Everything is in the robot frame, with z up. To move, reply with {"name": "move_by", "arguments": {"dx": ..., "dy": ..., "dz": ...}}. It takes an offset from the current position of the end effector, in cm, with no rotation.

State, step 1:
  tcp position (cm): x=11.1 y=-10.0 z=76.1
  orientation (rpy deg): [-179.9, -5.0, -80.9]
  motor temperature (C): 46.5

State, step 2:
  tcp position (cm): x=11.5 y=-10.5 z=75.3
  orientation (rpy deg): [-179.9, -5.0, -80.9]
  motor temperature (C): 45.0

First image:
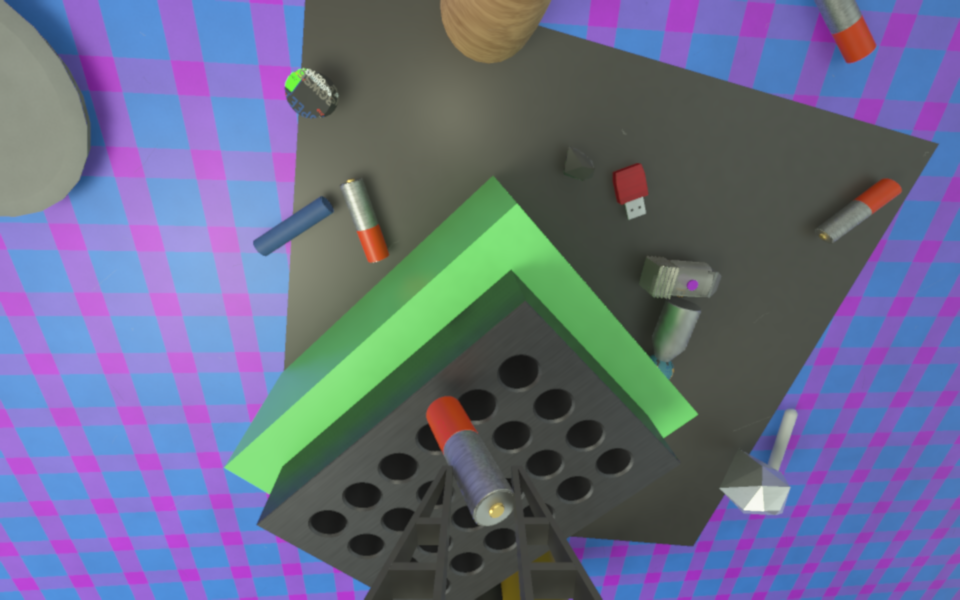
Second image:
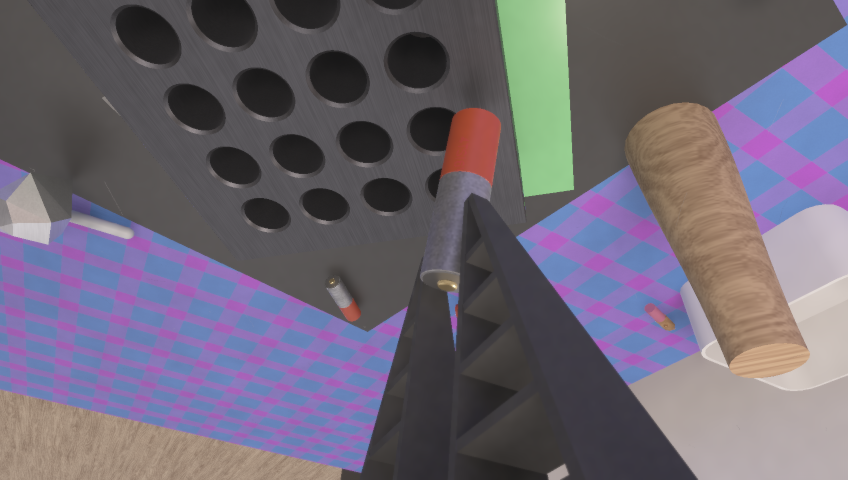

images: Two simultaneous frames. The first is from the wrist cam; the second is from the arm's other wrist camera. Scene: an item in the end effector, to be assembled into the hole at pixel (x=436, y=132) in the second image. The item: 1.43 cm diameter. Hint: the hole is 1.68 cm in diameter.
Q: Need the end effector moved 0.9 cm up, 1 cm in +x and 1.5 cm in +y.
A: {"name": "move_by", "arguments": {"dx": 1.0, "dy": 1.5, "dz": 0.9}}

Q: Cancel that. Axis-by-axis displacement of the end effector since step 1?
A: x=0.4 y=-0.5 z=-0.8

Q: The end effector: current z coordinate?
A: 75.3 cm
